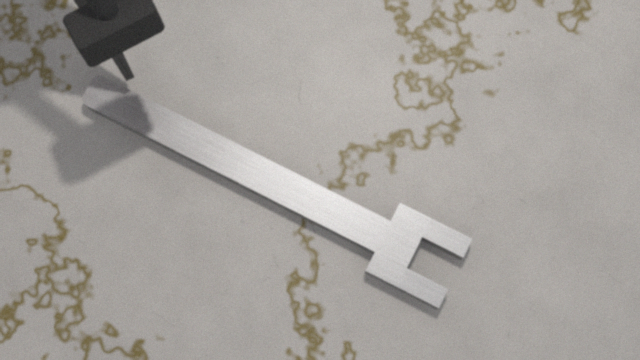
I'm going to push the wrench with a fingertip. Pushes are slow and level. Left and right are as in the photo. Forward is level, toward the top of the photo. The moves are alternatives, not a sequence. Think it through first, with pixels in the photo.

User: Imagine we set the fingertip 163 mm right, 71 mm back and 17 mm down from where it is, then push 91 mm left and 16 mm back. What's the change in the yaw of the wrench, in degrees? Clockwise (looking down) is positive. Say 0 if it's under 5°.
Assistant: Center of mass: [285, 188]
Path: [355, 176] to [228, 198]
The line of the push goes through the center of mass.
That leaves almost no lever to turn it.
Answer: 0

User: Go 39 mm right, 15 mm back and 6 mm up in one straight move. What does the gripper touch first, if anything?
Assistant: Path of the gripper's tip: [128, 74] to [181, 92]
Height above the table: 26 mm to 32 mm
Nothing is in the way.
Answer: Nothing

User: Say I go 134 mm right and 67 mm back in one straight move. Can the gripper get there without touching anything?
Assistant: Path of the gripper's tip: [128, 74] to [316, 166]
Height above the table: 26 mm to 26 mm
Nothing is in the way.
Answer: Yes.
